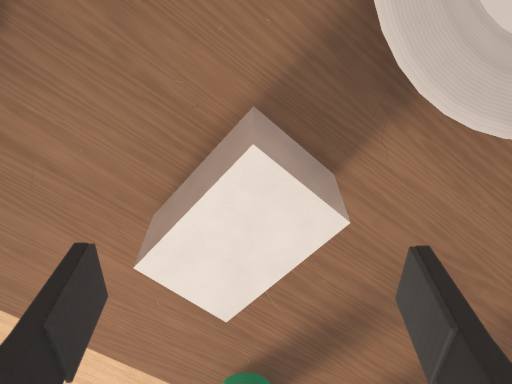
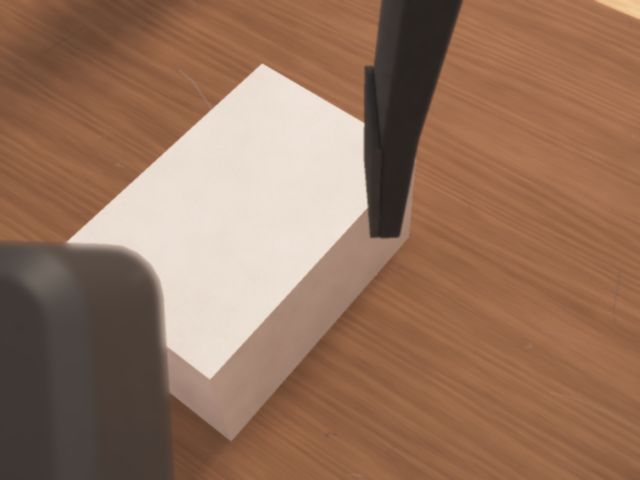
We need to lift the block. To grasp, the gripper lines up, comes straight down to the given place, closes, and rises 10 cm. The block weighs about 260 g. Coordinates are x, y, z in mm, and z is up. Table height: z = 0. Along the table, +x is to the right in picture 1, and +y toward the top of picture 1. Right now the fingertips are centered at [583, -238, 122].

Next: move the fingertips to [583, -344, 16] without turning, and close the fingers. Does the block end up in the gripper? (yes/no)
no
